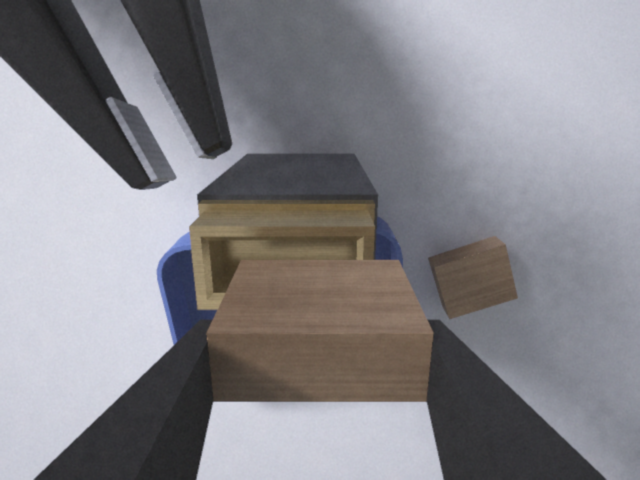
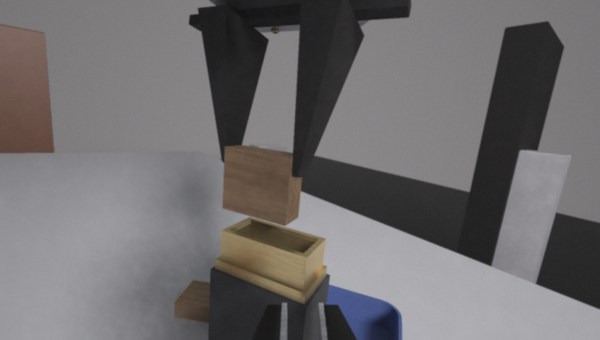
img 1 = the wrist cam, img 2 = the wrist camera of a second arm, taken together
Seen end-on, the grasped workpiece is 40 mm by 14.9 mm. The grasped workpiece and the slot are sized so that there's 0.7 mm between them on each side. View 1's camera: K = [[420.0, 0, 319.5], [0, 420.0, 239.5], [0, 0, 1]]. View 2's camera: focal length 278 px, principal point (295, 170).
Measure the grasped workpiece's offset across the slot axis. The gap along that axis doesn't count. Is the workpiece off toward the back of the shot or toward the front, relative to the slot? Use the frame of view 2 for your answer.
Toward the back
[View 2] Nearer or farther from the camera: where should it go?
nearer
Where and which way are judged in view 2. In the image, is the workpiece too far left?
Yes
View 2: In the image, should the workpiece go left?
No
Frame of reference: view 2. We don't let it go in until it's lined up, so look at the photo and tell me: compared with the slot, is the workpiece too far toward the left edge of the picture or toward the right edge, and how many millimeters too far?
Toward the left edge, 8.5 mm
